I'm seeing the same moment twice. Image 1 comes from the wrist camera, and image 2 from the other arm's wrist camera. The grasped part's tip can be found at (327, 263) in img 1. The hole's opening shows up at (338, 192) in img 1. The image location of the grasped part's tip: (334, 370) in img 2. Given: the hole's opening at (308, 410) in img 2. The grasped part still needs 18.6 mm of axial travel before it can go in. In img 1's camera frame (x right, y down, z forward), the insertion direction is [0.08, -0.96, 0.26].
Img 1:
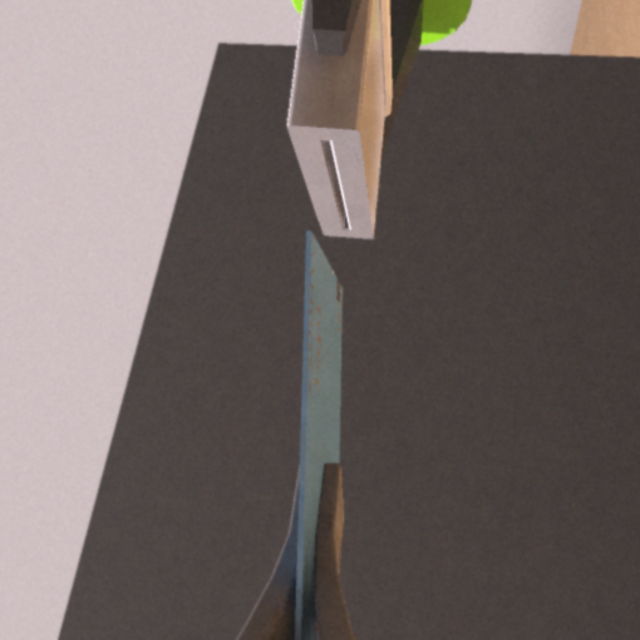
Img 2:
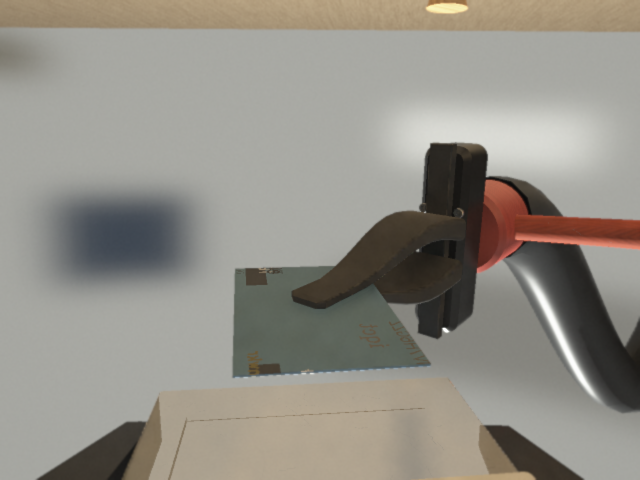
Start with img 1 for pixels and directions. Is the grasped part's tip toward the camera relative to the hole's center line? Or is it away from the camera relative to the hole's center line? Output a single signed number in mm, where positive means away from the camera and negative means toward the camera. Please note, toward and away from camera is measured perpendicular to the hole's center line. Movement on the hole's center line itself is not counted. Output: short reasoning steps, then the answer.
Img 1: tip at (327, 263), hole at (338, 192)
Img 2: tip at (334, 370), hole at (308, 410)
Let g be the gap along the axis, d the offset away from img 1's camera, and s the offset to the right in img 1
s ≈ -0.6 mm
In img 1 it looks 14.6 mm out along the axis: 0.94 g + 0.34 d = 14.6
In img 2 it looks 8.5 mm across the axis (right is positive): -1.0 d = 8.5
Solving: g = 18.6 mm, d = -8.5 mm
=> -8.5
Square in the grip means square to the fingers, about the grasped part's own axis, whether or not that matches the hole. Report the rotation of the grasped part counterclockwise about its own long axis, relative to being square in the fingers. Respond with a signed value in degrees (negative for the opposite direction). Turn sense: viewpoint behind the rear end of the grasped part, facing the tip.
1
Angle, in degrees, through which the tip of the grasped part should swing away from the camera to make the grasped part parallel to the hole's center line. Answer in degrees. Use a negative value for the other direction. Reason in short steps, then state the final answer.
If it were straight, the grasped part would be seen about 75° from end-on
It's seen about 78° from end-on
Its rear end leans 78 - 75 = 3° away from the camera, so its tip points toward the camera
=> 3
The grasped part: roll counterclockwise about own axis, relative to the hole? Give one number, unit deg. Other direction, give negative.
1
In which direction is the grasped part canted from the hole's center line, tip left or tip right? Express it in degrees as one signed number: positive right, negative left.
-5
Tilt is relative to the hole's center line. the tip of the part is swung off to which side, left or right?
left
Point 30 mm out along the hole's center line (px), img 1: (323, 325)
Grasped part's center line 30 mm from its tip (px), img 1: (324, 412)
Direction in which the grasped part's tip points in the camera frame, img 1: [0.00, -0.98, 0.21]
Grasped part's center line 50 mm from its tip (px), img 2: (309, 299)
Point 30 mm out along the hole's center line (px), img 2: (300, 355)
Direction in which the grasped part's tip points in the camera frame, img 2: [0.15, 0.27, -0.95]
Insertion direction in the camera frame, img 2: [0.10, 0.20, -0.98]
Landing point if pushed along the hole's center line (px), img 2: (344, 407)
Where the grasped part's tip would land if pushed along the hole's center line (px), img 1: (336, 178)
